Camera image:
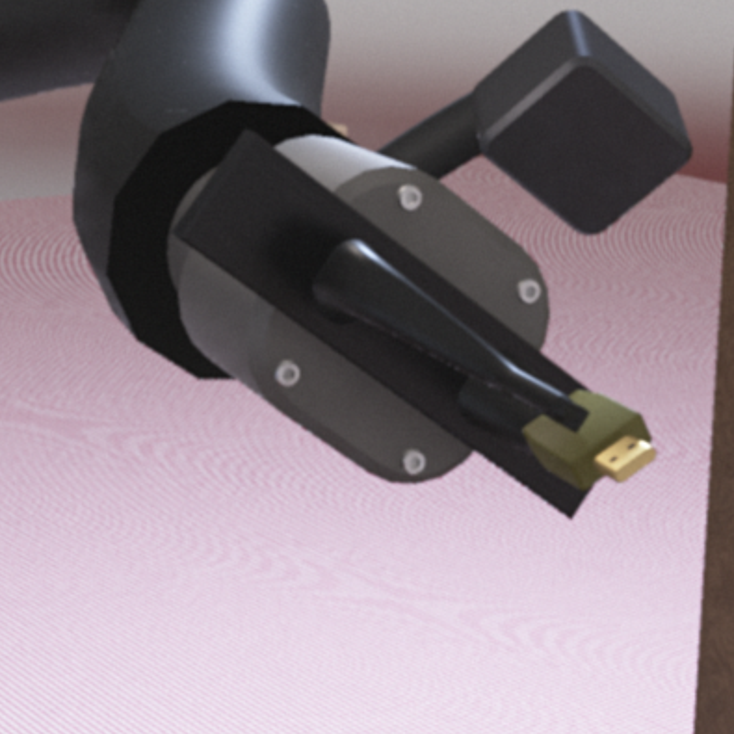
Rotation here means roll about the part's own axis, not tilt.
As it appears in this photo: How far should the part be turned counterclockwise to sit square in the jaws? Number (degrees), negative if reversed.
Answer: 25
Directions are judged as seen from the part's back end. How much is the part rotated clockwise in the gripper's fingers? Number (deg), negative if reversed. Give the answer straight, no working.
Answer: -25
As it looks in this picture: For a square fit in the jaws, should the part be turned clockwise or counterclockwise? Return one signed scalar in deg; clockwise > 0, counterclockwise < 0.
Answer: -25
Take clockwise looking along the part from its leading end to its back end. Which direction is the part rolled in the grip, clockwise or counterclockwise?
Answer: clockwise
